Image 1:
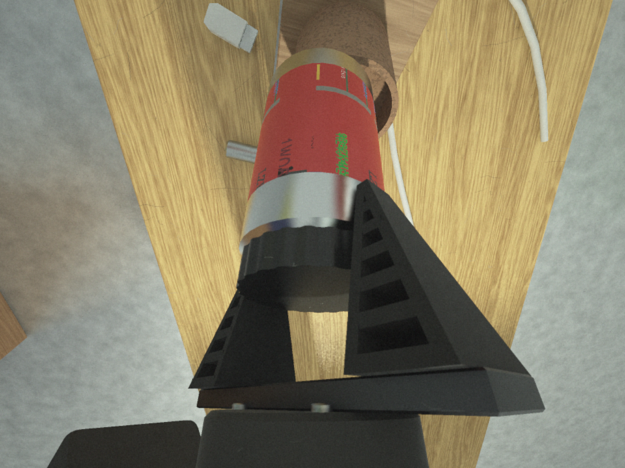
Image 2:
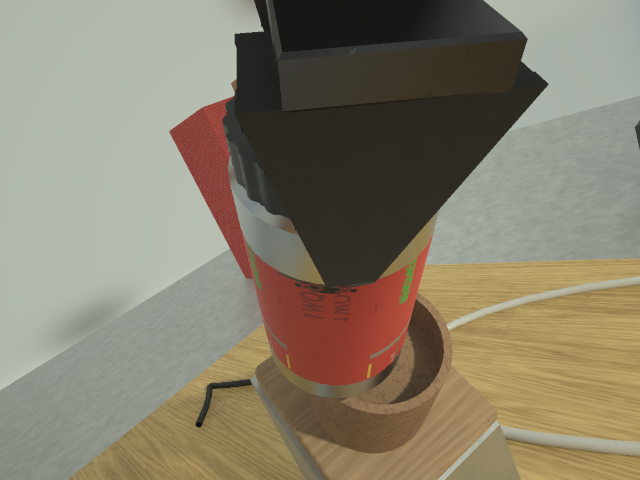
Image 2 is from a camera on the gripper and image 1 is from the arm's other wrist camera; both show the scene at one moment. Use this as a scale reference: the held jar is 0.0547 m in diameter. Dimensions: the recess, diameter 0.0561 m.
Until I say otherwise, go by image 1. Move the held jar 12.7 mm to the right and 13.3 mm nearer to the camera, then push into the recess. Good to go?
Not yet. That move goes the wrong way. Move the held jar 12.7 mm to the right and 13.3 mm further from the camera. Then guide it straight in.
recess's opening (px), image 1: (342, 112)
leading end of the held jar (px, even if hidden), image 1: (320, 101)
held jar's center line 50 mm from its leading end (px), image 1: (317, 172)
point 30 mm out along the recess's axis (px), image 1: (343, 148)
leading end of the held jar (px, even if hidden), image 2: (335, 334)
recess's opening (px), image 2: (377, 339)
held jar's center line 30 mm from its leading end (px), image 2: (335, 293)
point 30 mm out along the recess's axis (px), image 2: (384, 301)
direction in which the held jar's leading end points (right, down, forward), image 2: [0.02, 0.65, 0.76]
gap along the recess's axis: 8.9 mm
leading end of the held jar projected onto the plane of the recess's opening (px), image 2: (335, 344)
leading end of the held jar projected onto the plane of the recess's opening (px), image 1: (320, 91)
